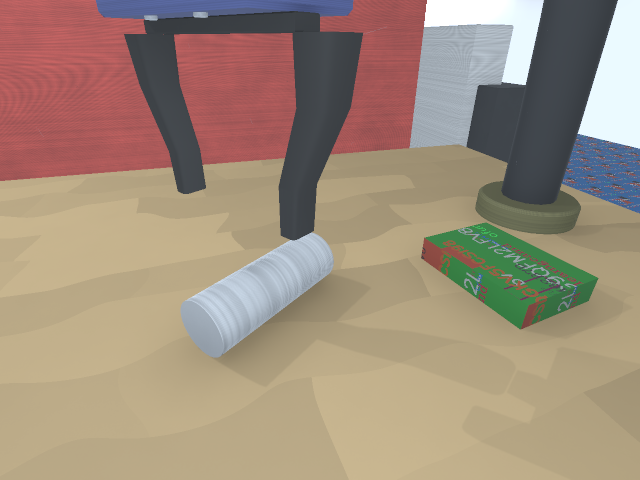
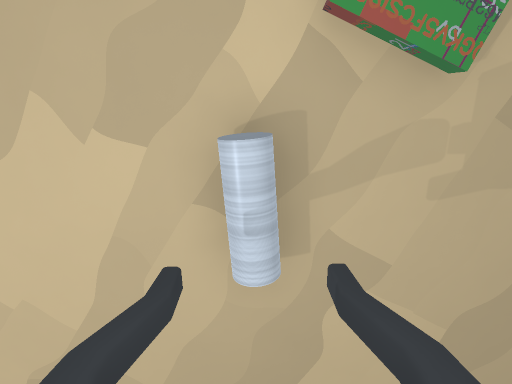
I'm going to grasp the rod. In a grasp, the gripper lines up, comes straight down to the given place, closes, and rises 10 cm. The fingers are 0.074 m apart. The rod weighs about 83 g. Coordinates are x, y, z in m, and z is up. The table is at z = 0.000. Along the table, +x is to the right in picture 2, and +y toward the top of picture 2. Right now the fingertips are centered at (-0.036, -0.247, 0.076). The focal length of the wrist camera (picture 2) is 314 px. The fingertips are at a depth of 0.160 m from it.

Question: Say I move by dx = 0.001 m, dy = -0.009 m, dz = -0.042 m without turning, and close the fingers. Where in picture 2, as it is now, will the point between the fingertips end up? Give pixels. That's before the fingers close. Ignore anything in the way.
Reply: (255, 253)

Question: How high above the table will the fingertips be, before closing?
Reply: 0.033 m

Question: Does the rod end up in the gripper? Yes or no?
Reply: No

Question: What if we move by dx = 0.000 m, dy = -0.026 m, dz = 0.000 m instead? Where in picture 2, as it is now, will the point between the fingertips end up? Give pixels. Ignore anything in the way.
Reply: (254, 319)

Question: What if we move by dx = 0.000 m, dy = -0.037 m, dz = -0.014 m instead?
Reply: (254, 320)

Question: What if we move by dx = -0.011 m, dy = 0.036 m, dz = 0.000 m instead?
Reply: (231, 212)

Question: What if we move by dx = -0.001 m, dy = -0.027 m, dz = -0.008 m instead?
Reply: (252, 311)

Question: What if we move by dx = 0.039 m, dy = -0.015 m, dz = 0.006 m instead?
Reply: (332, 309)

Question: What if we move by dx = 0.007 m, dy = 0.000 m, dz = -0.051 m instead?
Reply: (264, 235)

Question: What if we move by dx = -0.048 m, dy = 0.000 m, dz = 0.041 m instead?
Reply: (129, 338)

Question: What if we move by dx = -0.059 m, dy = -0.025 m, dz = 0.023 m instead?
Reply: (127, 352)
